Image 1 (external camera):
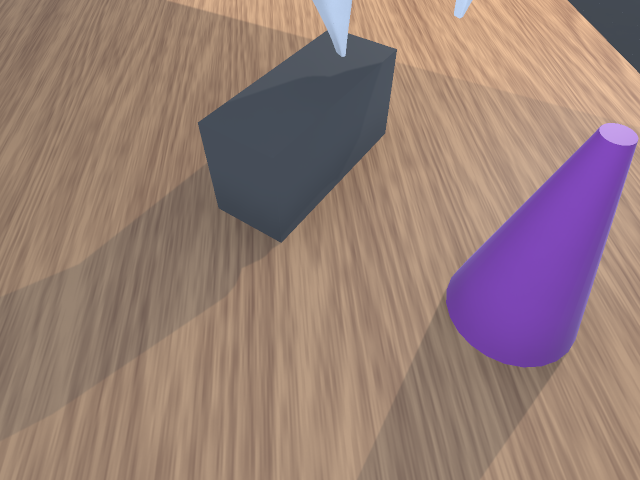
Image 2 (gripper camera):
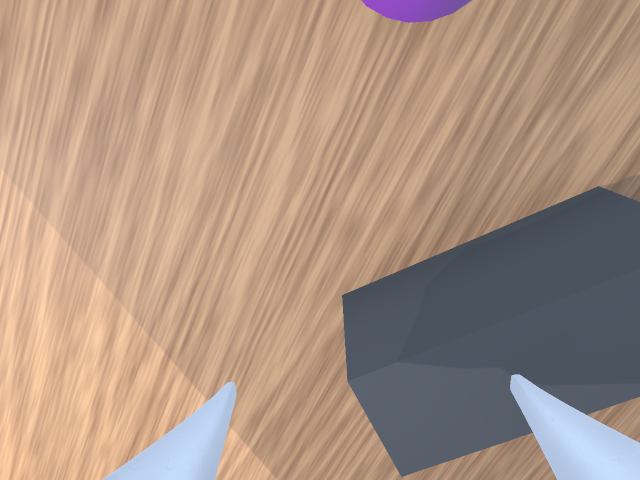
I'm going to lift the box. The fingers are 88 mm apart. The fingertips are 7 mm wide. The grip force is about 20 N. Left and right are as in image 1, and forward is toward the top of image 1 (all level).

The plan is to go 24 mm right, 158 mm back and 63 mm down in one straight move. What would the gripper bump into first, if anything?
The cone
